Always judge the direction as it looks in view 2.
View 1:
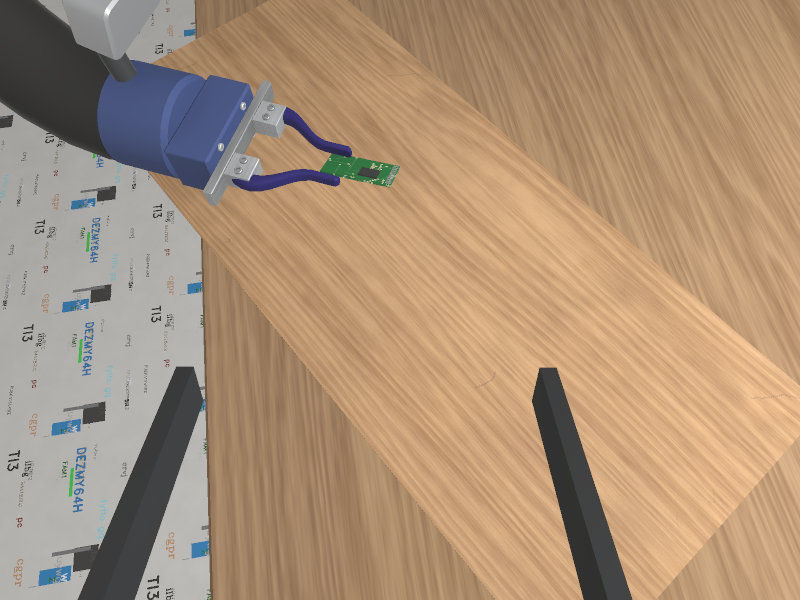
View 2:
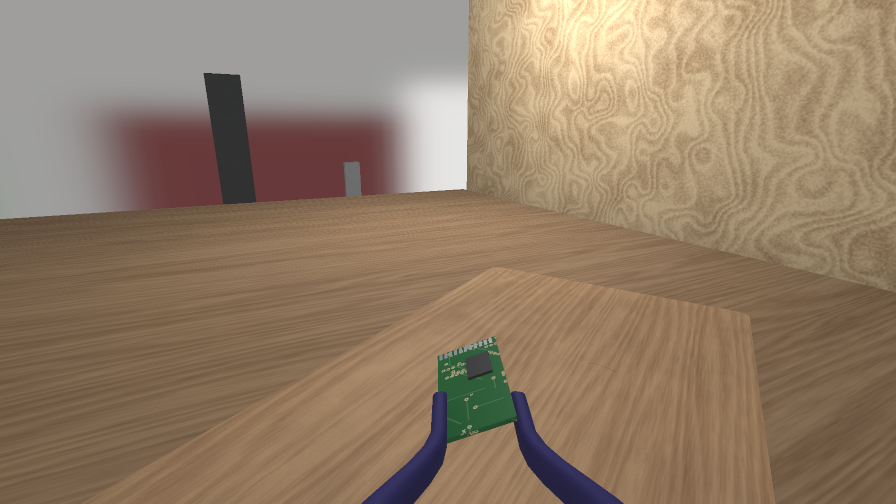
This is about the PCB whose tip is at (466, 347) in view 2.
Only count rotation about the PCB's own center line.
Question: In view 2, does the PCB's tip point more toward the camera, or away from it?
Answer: away
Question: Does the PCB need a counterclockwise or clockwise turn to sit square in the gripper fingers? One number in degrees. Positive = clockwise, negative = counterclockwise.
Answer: 21
